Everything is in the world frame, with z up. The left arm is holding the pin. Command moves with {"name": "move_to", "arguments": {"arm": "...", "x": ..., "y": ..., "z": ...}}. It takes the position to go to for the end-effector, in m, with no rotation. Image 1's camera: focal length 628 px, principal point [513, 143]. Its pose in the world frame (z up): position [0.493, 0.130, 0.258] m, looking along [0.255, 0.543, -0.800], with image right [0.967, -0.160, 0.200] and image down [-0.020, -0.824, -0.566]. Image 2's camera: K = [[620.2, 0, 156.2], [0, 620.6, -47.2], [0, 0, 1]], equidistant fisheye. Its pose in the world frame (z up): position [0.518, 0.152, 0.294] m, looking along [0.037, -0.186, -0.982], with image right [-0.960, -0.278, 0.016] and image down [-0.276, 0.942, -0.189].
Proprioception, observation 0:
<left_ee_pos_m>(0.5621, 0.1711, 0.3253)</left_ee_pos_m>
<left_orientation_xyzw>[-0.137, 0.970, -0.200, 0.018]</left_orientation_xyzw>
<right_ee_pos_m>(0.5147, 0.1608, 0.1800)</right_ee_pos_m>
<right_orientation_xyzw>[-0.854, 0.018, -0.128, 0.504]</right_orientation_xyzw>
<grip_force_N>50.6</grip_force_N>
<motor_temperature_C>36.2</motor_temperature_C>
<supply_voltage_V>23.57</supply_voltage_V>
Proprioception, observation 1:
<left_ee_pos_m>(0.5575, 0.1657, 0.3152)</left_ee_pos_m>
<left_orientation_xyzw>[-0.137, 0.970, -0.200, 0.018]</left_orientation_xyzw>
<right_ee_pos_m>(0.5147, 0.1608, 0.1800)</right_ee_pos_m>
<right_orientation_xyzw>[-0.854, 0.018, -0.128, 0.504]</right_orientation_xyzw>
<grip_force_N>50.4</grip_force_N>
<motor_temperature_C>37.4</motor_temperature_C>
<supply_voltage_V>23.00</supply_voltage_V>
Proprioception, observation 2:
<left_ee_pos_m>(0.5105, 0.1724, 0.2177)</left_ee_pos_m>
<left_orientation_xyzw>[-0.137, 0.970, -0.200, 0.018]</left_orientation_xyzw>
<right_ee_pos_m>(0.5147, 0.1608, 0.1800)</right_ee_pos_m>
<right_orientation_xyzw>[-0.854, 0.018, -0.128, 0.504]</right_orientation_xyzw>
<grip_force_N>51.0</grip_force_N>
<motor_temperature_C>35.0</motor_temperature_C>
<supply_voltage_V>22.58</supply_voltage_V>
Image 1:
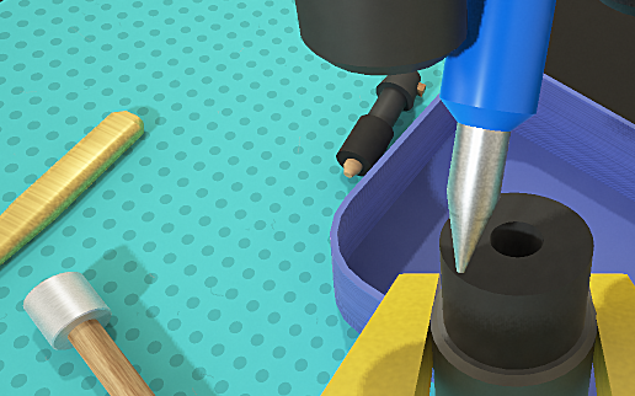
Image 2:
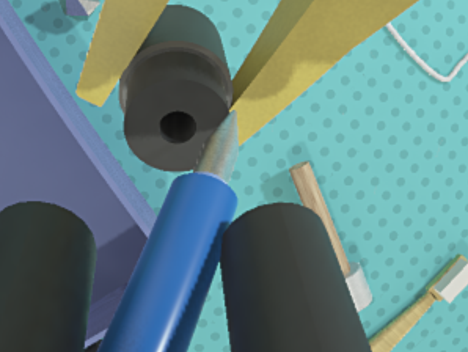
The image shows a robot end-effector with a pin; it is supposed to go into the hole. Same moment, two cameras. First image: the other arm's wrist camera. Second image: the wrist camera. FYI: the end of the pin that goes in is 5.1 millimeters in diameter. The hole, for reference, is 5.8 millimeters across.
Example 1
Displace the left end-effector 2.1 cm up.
{"name": "move_to", "arguments": {"arm": "left", "x": 0.5105, "y": 0.1724, "z": 0.2387}}
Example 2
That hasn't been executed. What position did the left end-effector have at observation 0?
(0.5621, 0.1711, 0.3253)
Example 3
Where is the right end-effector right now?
(0.5147, 0.1608, 0.1800)
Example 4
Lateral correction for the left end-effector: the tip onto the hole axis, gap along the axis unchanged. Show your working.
Now at (0.5105, 0.1724, 0.2177)
Move by (0.0070, 0.0057, -0.0018)
x: 0.5105 + 0.0070 = 0.5175
y: 0.1724 + 0.0057 = 0.1781
z: 0.2177 - 0.0018 = 0.2159
Final answer: {"name": "move_to", "arguments": {"arm": "left", "x": 0.5175, "y": 0.1781, "z": 0.2159}}
